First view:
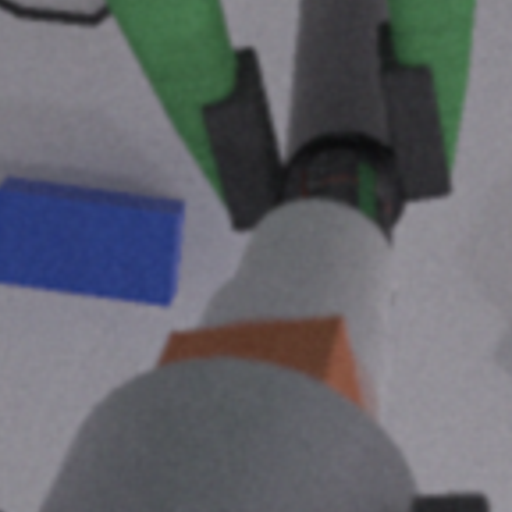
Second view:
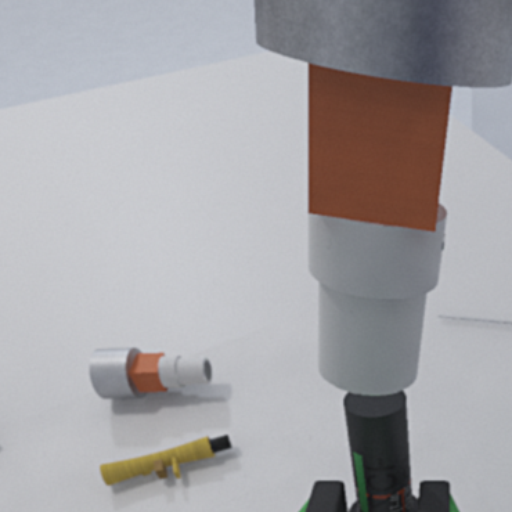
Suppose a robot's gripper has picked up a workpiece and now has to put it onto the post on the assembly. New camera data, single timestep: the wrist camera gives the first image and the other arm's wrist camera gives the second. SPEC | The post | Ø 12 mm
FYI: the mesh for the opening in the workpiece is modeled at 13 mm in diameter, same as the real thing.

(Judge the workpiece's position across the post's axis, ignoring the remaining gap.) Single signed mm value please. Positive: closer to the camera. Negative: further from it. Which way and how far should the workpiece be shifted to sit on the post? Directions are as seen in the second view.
-9
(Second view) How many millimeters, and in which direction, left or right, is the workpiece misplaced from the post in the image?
1 mm, left
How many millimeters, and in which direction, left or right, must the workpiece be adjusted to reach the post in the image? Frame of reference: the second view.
1 mm, right
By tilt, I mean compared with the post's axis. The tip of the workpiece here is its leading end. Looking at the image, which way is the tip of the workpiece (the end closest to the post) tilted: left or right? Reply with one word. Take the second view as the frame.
left
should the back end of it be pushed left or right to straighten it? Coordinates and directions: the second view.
left
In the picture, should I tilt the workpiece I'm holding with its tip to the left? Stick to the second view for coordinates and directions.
No
